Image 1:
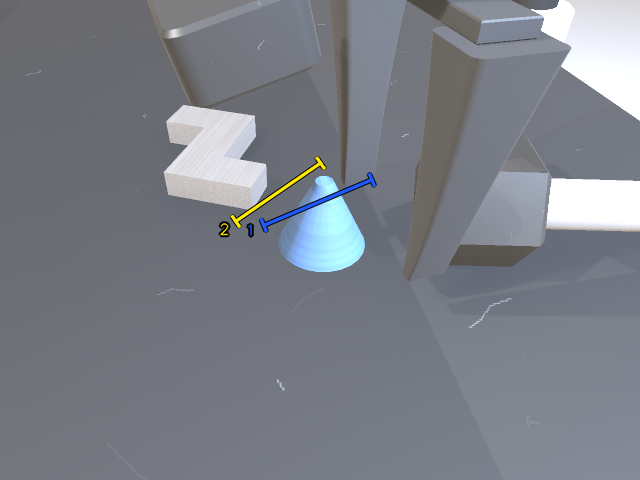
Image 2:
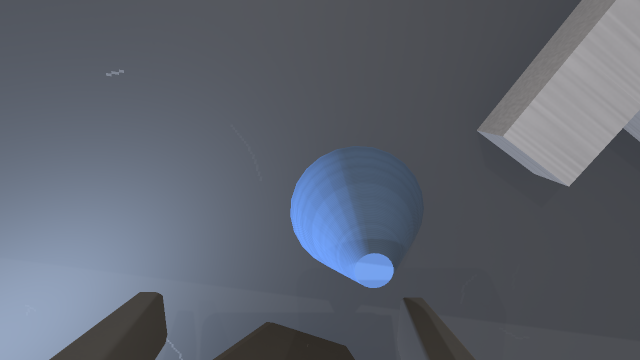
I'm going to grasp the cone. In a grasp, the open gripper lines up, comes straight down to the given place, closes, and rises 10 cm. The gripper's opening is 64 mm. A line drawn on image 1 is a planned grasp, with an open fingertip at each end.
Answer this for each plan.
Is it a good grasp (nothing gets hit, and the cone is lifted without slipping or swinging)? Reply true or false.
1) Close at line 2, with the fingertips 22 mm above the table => false
